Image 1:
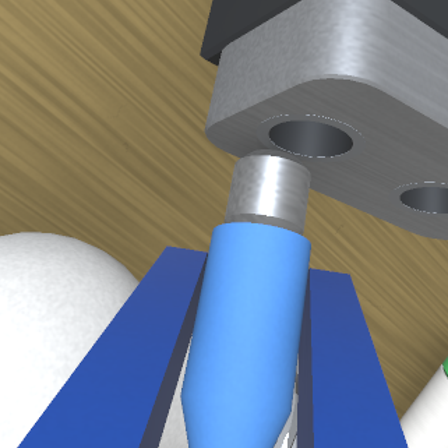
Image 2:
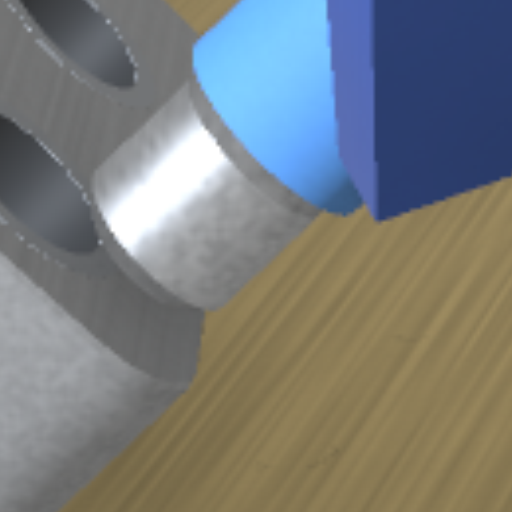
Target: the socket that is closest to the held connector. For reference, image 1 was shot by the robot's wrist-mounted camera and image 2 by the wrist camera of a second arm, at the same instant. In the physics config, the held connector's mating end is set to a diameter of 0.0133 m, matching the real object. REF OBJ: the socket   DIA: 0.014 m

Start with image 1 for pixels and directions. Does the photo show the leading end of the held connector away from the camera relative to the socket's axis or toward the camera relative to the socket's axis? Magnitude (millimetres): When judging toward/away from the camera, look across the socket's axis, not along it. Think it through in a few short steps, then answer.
Image 1: tip at [274, 160], socket at [310, 139]
Image 2: tip at [140, 256], socket at [27, 179]
Let g be the gap along the axis, d the offset away from image 1's camera, and s the offset to the right in image 1
s ≈ -5.6 mm
In image 1 it looks 4.5 mm out along the axis: 0.91 g + 0.41 d + 0.01 s = 4.5
In image 2 it looks 9.6 mm across the axis (down is positive): 0.67 d - 0.75 s = 9.6
Solving: g = 1.4 mm, d = 8.1 mm
So: Away, 8.1 mm
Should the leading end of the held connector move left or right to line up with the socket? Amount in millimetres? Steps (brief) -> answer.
Tip at [274, 160], socket at [310, 139]
Gap along the axis ≈ 1.2 mm
Pushed straight in, it lands at [275, 154]
Its miss has a component of 32.8 px left
Scale that way ≈ 5.89 px/mm
Offset = 32.8 / 5.89 = 5.6 mm
So: Right, 5.6 mm
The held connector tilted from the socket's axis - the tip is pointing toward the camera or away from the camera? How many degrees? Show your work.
Tip at [274, 160]
30 mm back along its center line: [245, 341]
If it were straight, that would be at [245, 341]
The difference has a component of 0.0 px toward the camera
At about 0.97 px/mm, that's 0.0 / 0.97 = 0.0 mm
Its rear end leans asin(0.0 / 30) = 0° that way
So: 0°
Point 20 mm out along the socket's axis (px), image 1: [294, 260]
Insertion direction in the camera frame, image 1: [0.13, -0.86, 0.49]
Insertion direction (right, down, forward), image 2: [-0.69, 0.69, 0.21]
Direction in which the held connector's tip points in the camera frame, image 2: [-0.69, 0.69, 0.21]
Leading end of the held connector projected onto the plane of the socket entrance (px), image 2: [129, 267]
